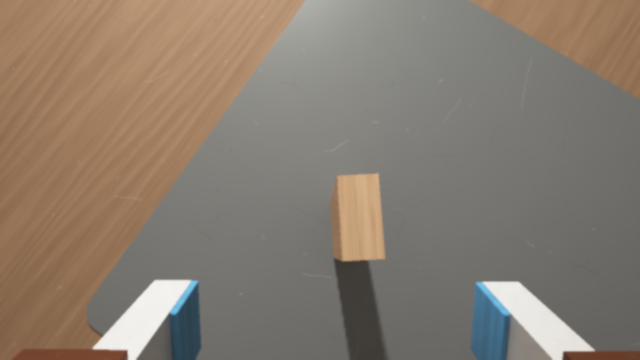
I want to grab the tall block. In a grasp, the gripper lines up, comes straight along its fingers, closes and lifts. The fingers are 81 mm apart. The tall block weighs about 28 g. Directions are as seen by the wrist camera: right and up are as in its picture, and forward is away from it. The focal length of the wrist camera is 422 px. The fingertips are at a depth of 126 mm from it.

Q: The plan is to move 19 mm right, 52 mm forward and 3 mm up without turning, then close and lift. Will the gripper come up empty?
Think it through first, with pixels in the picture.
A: Open fingertips: [280, 267] and [473, 268]
Their height above the table: 68 mm
Way in: clear.
The fingers overlap it by 19 mm from their tips.
Width at the pads: 17 mm
Once gripped, the pads press on it about 10° from head-on.
Weight: about 28 g
Center of mass: [351, 224]
The pads can hold that.
Answer: No.
